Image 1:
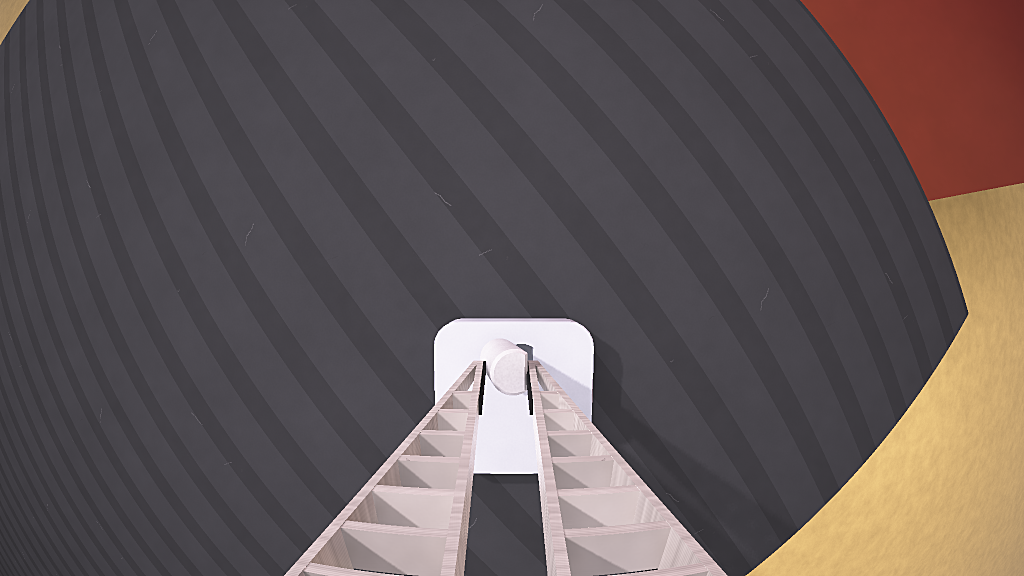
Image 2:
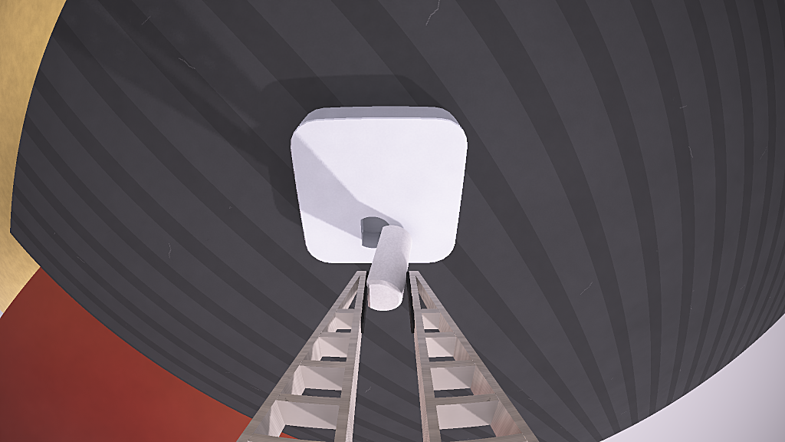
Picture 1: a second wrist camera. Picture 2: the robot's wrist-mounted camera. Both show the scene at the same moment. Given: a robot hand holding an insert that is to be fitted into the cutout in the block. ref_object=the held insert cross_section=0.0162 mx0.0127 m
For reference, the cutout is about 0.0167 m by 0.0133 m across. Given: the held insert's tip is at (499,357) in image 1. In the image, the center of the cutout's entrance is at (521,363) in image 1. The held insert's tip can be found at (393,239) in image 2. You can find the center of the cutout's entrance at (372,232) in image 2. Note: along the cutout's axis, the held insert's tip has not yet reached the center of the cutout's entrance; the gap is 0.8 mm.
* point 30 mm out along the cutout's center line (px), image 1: (523,379)
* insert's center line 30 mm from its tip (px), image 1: (511,370)
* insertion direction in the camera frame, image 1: [0.01, -0.02, 1.00]
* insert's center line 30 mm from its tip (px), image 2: (381,288)
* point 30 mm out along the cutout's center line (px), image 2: (370,281)
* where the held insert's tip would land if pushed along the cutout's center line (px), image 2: (393,237)
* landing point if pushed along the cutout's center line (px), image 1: (499,357)

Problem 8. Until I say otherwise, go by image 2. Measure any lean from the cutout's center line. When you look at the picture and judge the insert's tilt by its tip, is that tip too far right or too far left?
The tip is too far right.

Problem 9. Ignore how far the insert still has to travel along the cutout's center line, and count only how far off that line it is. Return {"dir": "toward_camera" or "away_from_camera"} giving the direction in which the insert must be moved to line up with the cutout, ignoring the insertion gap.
{"dir": "toward_camera"}

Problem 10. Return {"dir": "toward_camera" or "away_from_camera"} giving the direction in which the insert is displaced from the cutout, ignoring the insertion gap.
{"dir": "away_from_camera"}
